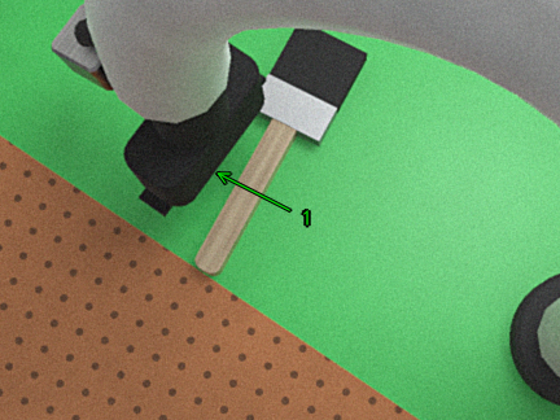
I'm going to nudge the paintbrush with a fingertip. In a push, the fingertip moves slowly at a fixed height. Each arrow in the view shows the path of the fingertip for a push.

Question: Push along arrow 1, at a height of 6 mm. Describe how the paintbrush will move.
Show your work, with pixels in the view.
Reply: The push goes from [289, 210] to [218, 173].
In the view, it goes mostly left.
The center of mass is at [285, 126].
The push's line passes below the center of mass.
Pushing left, below the center of mass, turns it clockwise.
Answer: It slides, and turns clockwise by about 25° (seen from above).
